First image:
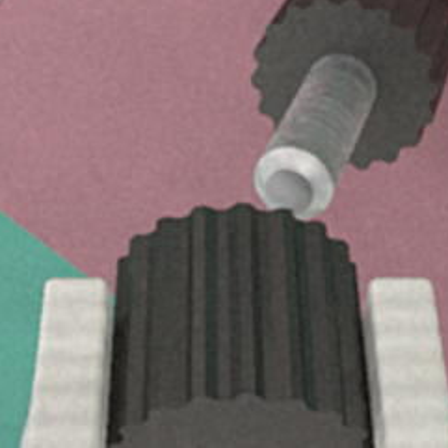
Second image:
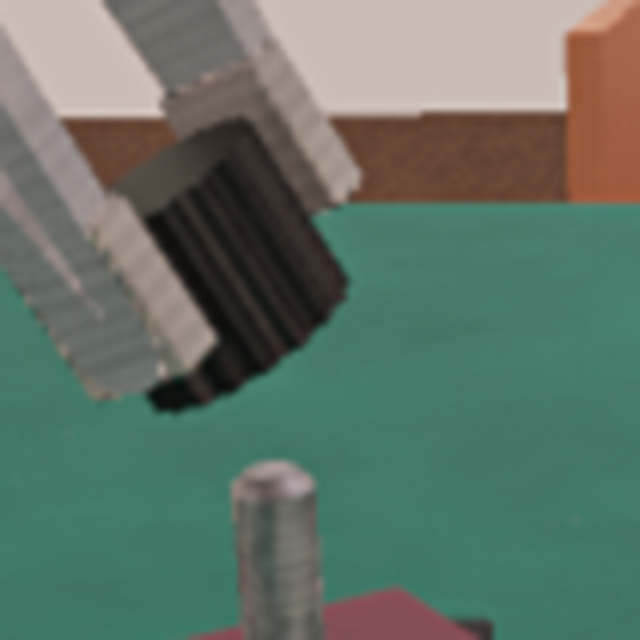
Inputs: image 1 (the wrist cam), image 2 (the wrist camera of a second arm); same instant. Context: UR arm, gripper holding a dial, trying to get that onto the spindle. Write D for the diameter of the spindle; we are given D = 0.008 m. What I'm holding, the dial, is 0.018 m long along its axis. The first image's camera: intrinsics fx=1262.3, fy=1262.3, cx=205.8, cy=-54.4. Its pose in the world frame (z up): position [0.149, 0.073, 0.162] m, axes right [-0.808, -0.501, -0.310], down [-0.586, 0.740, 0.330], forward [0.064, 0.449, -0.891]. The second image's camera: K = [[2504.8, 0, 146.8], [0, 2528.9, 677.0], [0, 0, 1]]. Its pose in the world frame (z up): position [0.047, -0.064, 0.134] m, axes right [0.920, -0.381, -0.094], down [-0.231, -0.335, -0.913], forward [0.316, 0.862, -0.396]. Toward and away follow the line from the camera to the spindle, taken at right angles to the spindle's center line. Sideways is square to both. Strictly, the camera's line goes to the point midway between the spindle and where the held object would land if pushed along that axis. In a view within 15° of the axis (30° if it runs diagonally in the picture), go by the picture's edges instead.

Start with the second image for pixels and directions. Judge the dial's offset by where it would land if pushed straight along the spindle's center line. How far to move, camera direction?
3.1 mm toward the camera.
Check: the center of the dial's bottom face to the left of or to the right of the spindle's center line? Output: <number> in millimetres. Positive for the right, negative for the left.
-1.0
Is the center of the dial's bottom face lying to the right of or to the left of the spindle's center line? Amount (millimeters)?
Left, 1.0 mm
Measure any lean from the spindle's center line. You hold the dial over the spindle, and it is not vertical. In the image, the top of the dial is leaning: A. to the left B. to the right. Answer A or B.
A
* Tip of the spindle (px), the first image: (289, 191)
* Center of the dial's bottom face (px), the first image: (236, 275)
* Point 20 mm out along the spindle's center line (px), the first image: (229, 311)
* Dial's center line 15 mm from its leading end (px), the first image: (239, 432)
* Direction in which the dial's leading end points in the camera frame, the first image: [0.00, -0.67, 0.75]
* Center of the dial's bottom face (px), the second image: (250, 344)
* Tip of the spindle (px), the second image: (271, 470)
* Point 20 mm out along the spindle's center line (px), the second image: (255, 261)
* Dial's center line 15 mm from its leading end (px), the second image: (163, 210)
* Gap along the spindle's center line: 11.5 mm
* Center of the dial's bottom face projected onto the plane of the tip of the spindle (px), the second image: (259, 461)
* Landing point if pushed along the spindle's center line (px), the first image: (269, 210)
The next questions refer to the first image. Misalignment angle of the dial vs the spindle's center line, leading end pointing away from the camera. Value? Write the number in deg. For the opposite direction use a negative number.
-14.6
